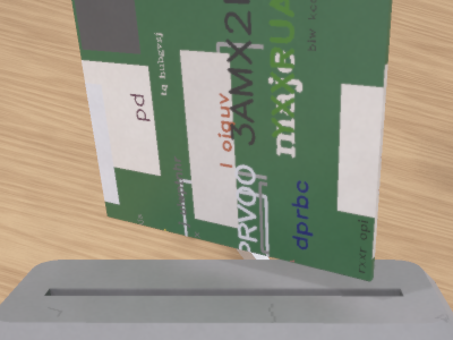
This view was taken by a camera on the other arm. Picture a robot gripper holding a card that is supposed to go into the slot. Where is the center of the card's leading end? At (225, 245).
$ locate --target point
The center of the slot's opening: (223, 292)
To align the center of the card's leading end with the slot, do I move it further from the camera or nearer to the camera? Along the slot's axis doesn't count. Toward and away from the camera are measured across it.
nearer

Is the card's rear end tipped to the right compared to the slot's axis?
no

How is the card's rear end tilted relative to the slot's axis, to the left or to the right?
left

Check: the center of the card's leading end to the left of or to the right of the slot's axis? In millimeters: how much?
0.5 mm right

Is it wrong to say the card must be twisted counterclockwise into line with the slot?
No

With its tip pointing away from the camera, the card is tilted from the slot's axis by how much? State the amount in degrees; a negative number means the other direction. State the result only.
5

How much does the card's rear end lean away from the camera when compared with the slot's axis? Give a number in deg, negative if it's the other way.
-5

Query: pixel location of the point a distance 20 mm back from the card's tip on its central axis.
(217, 124)

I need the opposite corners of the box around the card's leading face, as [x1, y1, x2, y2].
[112, 217, 364, 280]

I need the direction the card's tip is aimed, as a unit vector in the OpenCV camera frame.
[0.03, 0.84, 0.53]

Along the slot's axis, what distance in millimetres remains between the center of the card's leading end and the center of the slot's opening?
4.2 mm

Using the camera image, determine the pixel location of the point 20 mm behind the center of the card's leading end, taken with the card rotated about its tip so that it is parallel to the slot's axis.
(221, 121)

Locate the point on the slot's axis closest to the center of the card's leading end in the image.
(222, 267)

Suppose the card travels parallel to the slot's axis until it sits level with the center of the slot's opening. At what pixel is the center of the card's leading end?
(225, 268)
